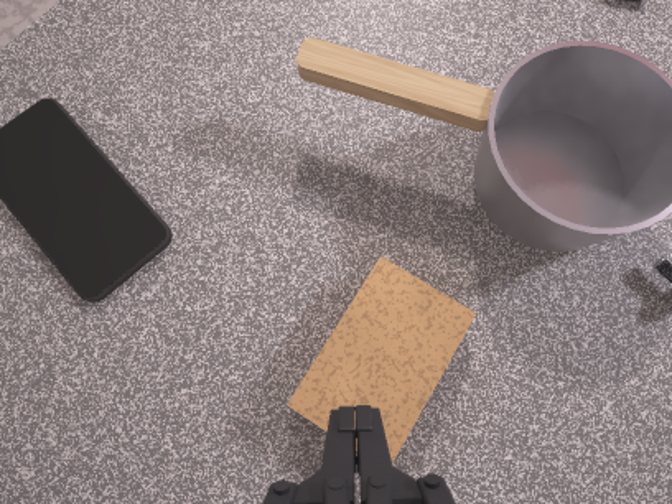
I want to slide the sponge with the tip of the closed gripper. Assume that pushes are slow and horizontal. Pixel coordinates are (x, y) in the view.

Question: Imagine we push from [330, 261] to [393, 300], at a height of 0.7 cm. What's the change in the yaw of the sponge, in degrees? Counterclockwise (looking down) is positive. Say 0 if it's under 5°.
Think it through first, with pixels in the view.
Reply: In the view, it goes mostly right.
The center of mass is at [382, 359].
The push's line passes above the center of mass.
Pushing right, above the center of mass, turns it clockwise.
Answer: -33
